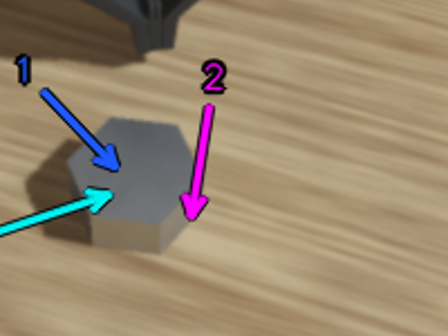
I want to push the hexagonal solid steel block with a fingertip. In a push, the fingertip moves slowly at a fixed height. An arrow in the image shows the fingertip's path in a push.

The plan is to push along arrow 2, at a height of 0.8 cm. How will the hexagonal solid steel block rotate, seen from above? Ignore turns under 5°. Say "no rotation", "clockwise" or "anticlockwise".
clockwise
